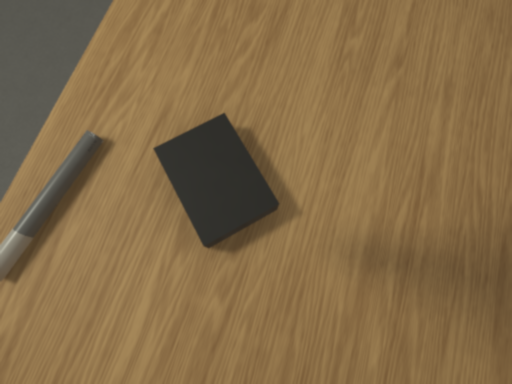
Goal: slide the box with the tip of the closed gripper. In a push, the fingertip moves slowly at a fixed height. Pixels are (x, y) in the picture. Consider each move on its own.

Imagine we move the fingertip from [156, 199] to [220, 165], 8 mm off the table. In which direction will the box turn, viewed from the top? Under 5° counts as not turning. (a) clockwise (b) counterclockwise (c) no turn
a

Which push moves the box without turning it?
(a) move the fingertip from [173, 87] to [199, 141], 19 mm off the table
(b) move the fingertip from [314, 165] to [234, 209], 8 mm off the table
(a)

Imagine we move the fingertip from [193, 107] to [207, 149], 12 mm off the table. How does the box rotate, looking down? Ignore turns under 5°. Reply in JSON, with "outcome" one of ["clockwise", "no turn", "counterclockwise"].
{"outcome": "no turn"}

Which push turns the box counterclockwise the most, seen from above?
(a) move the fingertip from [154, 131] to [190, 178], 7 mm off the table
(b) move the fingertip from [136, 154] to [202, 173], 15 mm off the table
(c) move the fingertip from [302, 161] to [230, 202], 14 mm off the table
(a)
